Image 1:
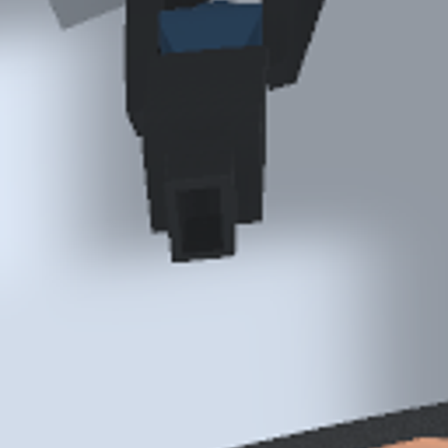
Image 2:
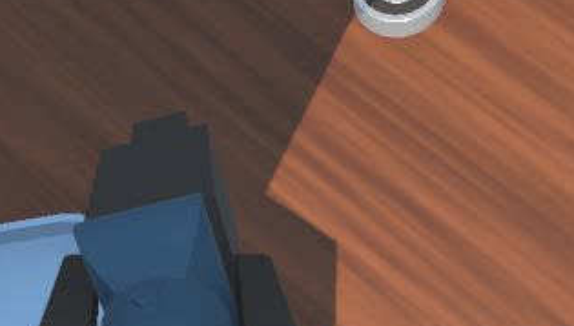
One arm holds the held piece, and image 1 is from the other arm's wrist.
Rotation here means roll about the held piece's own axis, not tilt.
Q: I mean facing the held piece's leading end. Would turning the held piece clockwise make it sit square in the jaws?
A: no
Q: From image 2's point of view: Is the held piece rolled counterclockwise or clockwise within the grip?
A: counterclockwise
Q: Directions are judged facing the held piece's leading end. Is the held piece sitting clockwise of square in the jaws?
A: yes
